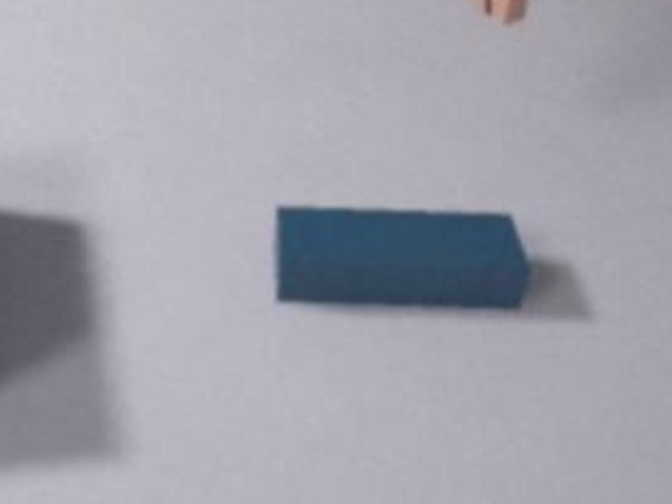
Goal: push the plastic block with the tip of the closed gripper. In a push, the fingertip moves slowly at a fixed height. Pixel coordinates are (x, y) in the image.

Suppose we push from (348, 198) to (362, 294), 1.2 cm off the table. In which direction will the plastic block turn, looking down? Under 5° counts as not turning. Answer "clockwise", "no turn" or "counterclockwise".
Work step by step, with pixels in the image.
In the image, it goes mostly down.
The center of mass is at (396, 256).
The push's line passes left of the center of mass.
Pushing down, left of the center of mass, turns it counterclockwise.
Answer: counterclockwise
